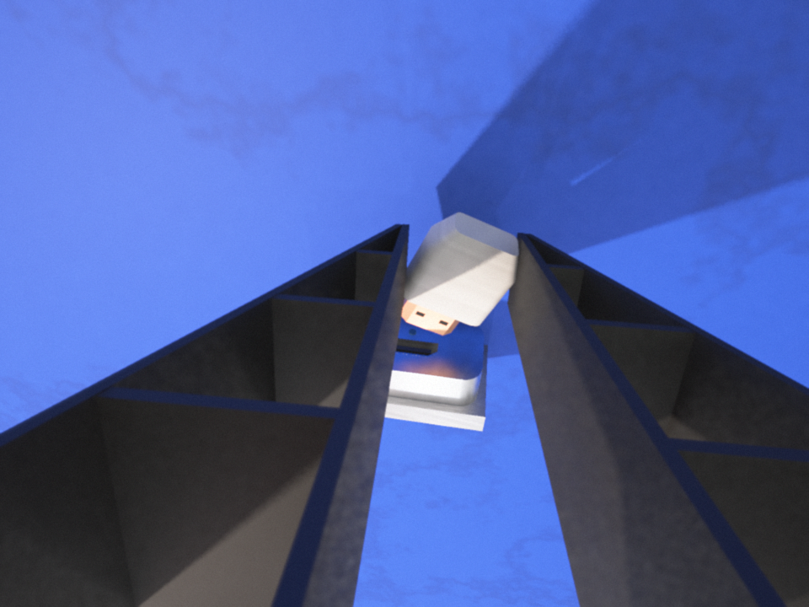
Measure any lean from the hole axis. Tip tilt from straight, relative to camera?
4° away from the camera.
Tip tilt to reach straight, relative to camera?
4° toward the camera.
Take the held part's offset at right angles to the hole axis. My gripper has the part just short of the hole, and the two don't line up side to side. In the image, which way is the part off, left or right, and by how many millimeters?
Right, 3.3 mm
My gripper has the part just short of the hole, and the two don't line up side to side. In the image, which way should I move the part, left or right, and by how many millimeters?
Left, 3.3 mm
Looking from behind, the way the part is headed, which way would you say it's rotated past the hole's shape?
Counterclockwise.
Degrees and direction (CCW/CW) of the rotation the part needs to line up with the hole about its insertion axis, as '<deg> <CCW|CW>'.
3 CW
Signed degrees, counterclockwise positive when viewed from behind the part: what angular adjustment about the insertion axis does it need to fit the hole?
-3
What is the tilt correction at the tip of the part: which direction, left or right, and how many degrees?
Right, 22°
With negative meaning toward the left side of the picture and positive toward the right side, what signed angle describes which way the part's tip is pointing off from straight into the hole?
-22°
